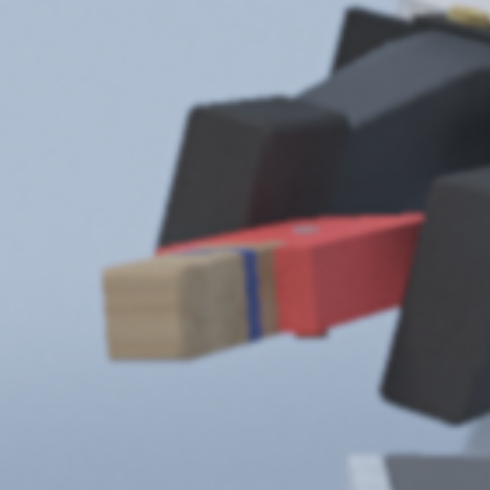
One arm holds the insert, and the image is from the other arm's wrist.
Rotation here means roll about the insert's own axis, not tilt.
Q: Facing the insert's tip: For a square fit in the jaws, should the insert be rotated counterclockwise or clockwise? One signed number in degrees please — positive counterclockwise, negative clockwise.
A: -18.9
